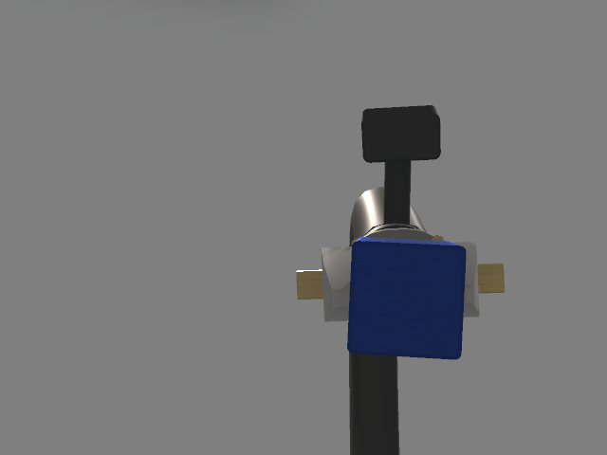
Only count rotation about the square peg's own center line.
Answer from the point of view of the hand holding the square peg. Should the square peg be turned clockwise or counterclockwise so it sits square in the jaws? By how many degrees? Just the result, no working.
5 degrees clockwise
